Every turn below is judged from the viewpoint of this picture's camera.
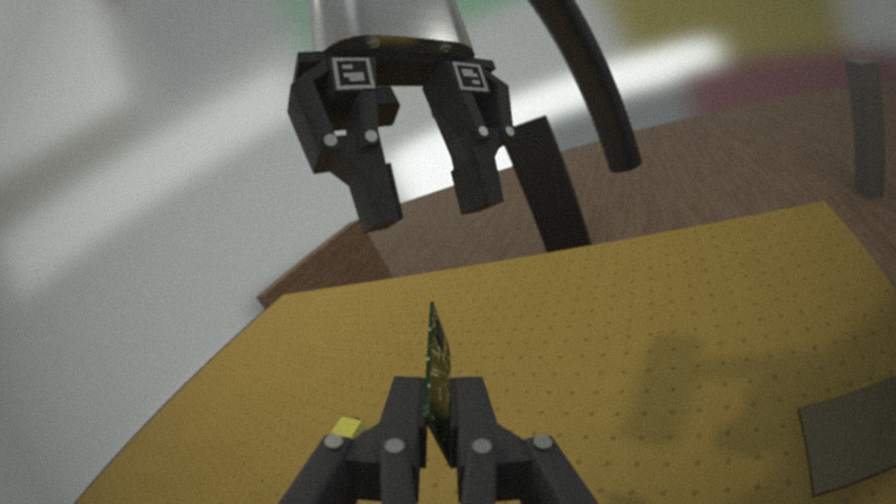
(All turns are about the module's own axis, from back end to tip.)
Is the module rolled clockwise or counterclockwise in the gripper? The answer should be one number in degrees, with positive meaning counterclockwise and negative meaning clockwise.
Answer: 17
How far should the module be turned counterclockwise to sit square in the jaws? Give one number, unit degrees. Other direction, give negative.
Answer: -17
